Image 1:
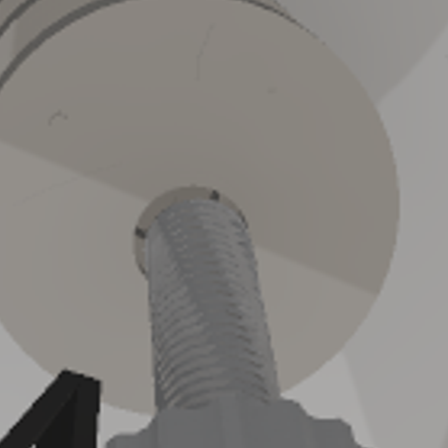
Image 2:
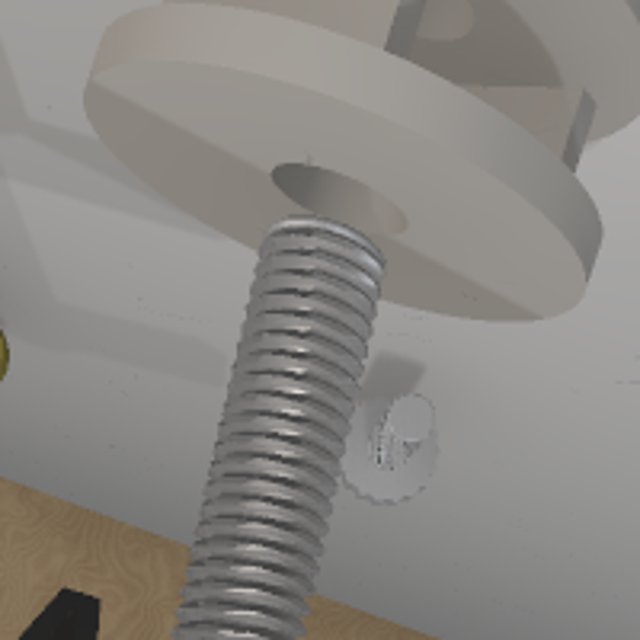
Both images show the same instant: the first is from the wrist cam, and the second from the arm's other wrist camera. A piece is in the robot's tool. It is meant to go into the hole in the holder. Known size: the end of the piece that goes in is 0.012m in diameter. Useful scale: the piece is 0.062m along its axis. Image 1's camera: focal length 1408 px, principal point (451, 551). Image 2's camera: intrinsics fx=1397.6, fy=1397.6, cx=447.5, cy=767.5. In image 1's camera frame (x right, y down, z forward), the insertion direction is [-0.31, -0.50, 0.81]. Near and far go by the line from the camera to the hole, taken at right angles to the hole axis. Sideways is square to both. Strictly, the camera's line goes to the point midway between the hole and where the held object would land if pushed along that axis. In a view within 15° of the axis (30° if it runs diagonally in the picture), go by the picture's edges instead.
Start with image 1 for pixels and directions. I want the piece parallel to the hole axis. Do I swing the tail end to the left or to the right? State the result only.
right
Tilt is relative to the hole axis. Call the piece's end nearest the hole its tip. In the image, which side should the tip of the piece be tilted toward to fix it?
Left
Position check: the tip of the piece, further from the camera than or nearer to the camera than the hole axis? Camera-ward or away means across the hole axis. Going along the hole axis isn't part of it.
nearer
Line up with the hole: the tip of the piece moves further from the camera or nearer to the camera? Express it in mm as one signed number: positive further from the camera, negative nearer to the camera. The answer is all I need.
1.1
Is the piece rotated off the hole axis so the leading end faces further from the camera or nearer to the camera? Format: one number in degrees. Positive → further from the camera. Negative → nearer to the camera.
-6
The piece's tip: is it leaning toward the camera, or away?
toward
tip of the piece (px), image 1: (198, 245)
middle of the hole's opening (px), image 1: (192, 243)
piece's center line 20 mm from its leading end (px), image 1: (211, 342)
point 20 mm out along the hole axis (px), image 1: (224, 307)
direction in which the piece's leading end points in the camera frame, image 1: [-0.20, -0.65, 0.74]
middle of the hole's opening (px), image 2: (340, 200)
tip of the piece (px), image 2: (325, 248)
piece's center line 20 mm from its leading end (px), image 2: (280, 451)
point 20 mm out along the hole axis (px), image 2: (272, 408)
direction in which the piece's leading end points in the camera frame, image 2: [0.20, -0.97, 0.14]
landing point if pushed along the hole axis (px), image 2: (339, 205)
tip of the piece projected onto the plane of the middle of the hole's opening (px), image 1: (192, 233)
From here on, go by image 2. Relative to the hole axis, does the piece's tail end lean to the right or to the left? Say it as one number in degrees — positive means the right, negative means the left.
5
